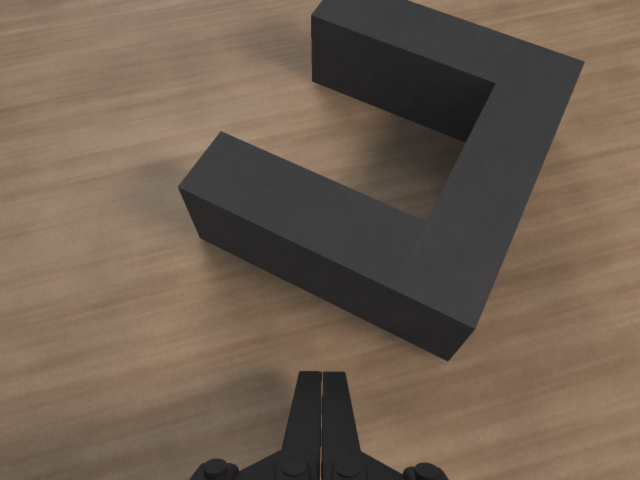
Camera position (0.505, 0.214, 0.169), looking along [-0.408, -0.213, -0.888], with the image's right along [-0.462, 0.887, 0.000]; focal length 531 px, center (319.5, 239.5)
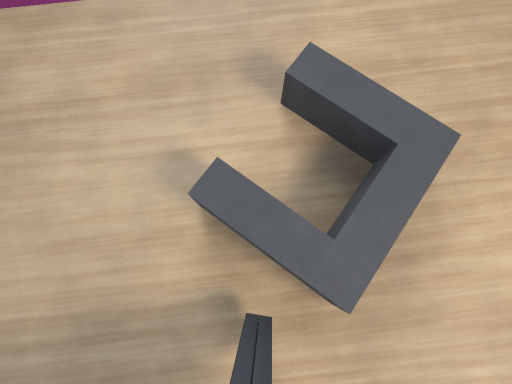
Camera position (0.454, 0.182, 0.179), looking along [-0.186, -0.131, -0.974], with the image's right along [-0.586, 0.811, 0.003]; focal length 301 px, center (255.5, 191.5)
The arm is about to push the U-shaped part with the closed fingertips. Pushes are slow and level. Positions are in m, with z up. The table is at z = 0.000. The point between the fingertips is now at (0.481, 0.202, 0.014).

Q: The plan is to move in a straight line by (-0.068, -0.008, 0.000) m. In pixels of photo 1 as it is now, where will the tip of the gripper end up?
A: (393, 212)

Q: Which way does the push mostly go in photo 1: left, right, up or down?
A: up

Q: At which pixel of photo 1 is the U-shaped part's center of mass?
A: (411, 160)

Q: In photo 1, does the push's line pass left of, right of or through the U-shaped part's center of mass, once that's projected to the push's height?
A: Through it

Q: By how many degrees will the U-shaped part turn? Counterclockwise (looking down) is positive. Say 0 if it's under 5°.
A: 0
